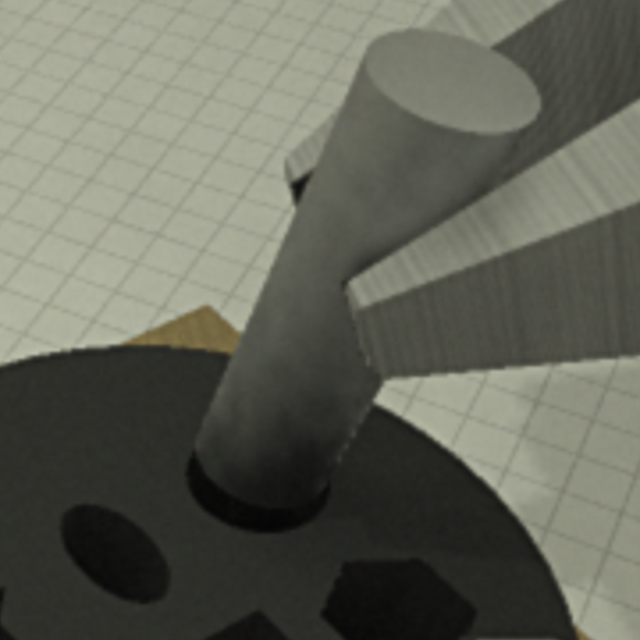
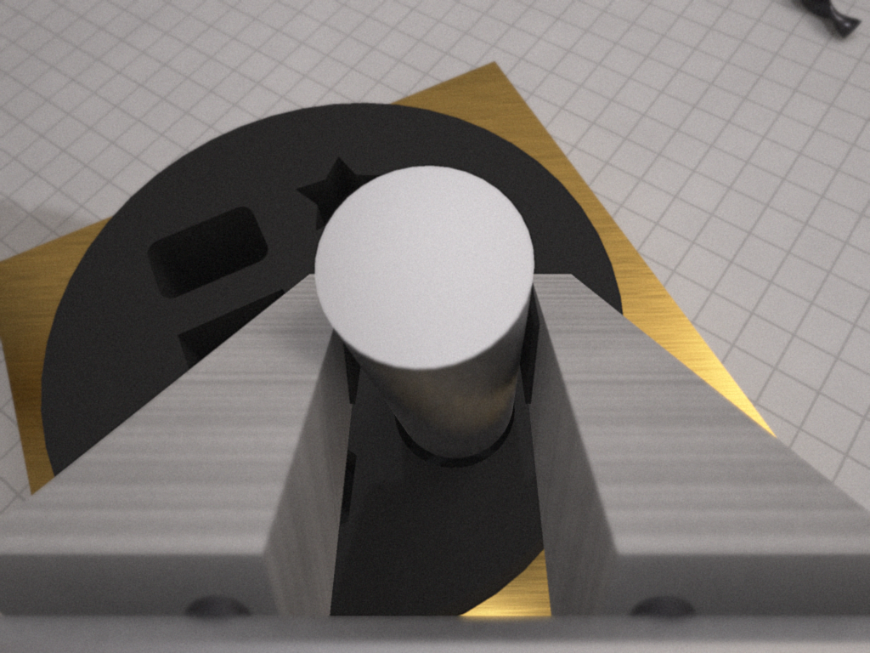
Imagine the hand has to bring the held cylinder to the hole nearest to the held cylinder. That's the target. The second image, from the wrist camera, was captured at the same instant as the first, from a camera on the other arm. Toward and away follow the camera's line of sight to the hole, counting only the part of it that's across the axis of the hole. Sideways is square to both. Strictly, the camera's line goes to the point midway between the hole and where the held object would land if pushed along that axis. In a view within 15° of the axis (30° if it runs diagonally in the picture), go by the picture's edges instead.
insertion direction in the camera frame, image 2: [0.06, 0.45, 0.89]
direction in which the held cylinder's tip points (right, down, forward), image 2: [0.07, 0.32, 0.95]
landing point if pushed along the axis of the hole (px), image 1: (255, 477)
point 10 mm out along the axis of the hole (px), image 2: (452, 393)
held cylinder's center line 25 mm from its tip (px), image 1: (311, 358)
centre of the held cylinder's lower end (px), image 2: (455, 399)
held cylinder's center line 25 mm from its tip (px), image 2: (448, 371)
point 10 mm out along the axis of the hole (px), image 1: (268, 443)
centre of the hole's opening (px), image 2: (454, 408)
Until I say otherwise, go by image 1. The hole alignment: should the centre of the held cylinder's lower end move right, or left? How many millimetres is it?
0.4 mm right
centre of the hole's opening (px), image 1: (257, 479)
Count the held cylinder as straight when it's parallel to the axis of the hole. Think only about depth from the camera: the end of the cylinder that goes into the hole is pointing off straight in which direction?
Toward the camera
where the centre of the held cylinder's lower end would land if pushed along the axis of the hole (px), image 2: (456, 407)
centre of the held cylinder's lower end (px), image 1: (261, 458)
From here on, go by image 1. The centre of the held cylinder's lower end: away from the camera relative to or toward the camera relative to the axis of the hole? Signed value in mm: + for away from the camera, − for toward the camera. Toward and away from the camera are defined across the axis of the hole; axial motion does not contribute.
0.4
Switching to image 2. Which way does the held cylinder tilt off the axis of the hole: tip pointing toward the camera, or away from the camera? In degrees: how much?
8° away
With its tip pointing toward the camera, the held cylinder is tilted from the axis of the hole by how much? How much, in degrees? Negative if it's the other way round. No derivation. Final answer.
-8
